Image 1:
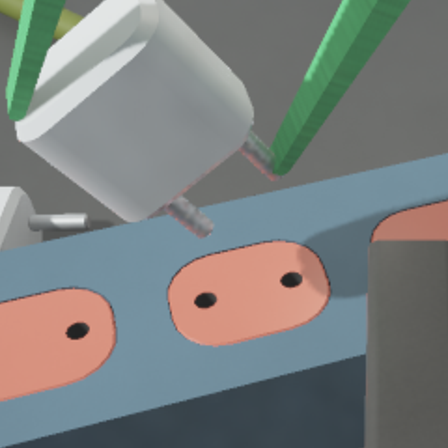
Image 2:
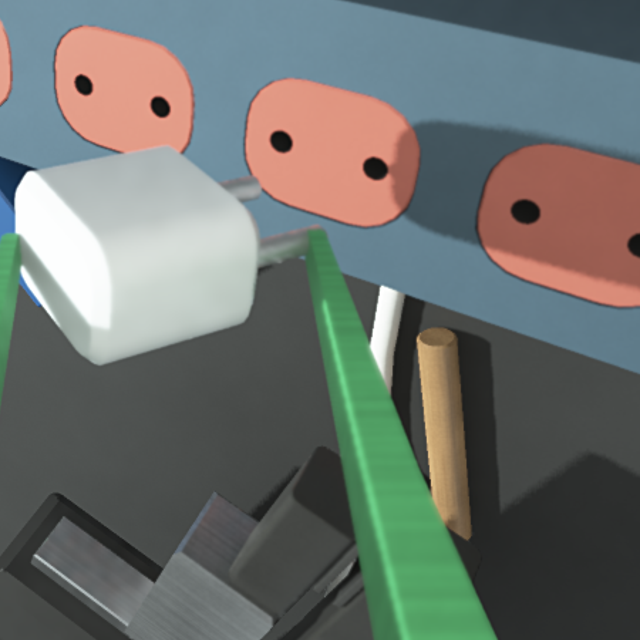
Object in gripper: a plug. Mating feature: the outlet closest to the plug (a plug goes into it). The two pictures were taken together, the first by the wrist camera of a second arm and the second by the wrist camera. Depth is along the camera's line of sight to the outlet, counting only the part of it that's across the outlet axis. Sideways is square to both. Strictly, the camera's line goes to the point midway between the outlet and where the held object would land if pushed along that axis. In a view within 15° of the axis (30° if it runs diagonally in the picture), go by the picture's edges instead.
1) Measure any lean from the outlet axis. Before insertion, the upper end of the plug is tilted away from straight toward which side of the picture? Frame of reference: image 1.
Left
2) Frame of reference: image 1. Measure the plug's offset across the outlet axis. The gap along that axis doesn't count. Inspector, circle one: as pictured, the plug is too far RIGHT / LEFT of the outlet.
Right
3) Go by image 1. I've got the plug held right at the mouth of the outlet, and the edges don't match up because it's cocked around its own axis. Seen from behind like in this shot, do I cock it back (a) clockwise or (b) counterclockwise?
a
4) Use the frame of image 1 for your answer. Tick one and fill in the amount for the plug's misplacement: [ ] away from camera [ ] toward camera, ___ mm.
Away from camera, 1.2 mm
